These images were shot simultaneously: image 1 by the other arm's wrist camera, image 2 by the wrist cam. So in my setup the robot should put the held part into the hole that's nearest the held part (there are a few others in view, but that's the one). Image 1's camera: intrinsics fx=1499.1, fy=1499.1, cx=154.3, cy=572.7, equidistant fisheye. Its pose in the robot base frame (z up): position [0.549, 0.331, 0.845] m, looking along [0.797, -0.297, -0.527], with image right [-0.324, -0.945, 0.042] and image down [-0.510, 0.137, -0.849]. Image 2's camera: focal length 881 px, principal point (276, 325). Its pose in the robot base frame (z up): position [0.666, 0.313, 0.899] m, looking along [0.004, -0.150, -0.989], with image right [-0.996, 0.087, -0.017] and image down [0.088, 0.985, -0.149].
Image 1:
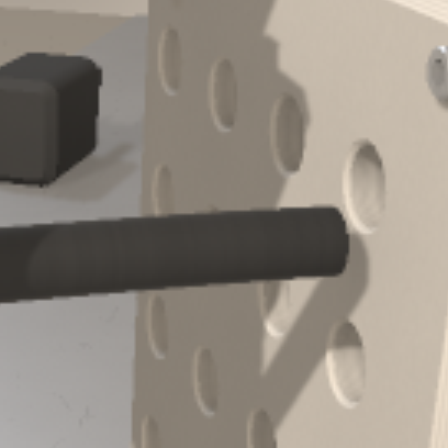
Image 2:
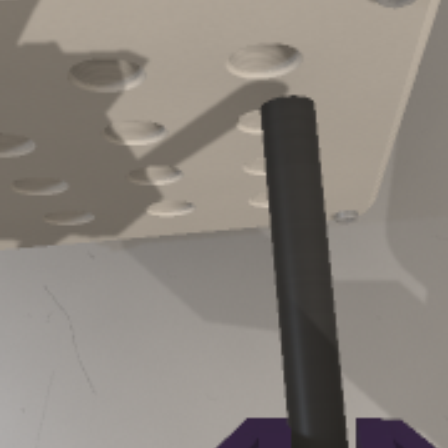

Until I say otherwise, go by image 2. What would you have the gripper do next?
Move the held part 2 mm left and 4 mm toward the camera. Then push it straight in.
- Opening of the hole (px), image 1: (363, 186)
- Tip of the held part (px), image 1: (333, 241)
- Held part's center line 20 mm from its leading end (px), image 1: (119, 255)
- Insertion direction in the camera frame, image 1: [0.95, -0.14, 0.30]
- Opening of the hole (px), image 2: (263, 61)
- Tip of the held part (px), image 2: (287, 107)
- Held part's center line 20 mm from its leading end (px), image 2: (303, 277)
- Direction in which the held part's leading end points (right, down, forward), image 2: [-0.09, -0.98, 0.15]
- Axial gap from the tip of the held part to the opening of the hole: 4 mm
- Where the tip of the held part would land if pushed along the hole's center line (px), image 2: (284, 76)
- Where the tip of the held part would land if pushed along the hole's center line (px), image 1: (370, 238)
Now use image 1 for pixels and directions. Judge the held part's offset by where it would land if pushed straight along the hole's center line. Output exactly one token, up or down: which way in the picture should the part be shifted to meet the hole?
up
